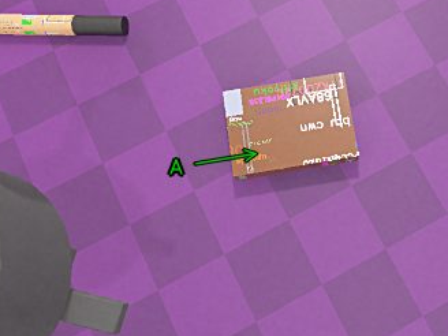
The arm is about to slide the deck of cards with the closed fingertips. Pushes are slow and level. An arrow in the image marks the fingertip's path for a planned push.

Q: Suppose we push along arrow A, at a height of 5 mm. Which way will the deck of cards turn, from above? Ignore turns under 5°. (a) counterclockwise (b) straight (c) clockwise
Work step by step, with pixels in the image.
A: The push goes from (195, 163) to (255, 153).
In the image, it goes mostly right.
The center of mass is at (291, 126).
The push's line passes below the center of mass.
Pushing right, below the center of mass, turns it counterclockwise.
Answer: a
